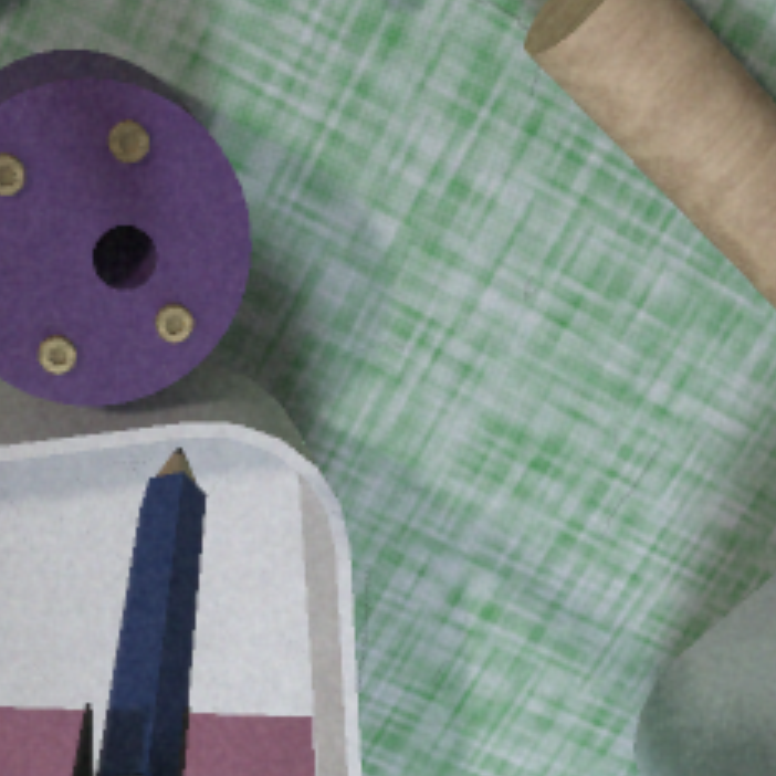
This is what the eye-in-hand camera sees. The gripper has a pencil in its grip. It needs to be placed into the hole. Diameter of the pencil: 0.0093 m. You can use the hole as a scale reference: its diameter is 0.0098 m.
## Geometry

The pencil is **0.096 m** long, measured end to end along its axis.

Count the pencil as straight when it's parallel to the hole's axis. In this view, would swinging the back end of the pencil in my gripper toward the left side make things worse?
Yes

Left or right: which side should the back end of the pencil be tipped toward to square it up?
Right

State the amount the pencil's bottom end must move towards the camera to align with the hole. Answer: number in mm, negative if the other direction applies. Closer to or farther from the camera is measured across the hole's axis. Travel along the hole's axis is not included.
21.9

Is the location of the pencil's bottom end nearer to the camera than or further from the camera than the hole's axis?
further

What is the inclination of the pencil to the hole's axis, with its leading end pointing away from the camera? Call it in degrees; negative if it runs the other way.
-1

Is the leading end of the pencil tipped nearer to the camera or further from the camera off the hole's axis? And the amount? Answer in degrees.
1° nearer

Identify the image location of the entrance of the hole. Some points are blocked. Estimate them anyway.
[124, 258]

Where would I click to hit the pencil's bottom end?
[179, 450]

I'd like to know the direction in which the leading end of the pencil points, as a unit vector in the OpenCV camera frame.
[0.02, -0.53, 0.85]

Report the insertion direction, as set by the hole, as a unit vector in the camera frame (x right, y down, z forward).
[-0.16, -0.46, 0.87]

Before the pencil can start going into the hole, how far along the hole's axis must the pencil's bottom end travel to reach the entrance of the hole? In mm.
Can't tell exactly from nearly end-on: probably 21 to 48 mm. A look from the side would help.

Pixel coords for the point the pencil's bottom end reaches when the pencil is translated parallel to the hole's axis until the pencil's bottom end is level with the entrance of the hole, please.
[158, 394]

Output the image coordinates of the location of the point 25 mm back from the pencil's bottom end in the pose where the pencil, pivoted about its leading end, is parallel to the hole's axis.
[203, 514]
